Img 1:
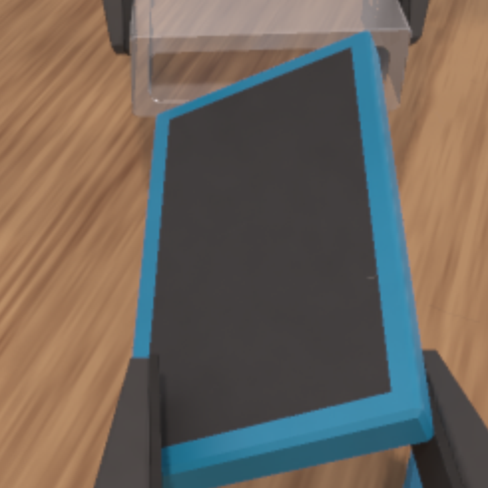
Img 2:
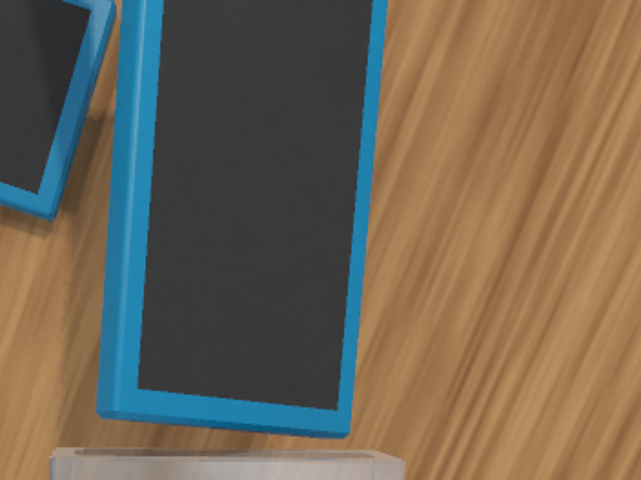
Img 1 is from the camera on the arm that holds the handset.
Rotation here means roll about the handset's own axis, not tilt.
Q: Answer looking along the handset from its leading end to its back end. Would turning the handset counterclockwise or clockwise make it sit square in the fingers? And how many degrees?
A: counterclockwise, 25°

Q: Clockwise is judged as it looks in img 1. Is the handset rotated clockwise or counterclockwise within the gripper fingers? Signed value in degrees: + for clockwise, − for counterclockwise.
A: -25

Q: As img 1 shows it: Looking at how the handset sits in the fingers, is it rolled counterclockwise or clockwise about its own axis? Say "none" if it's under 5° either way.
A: counterclockwise

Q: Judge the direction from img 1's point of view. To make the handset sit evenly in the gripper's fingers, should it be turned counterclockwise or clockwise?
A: clockwise
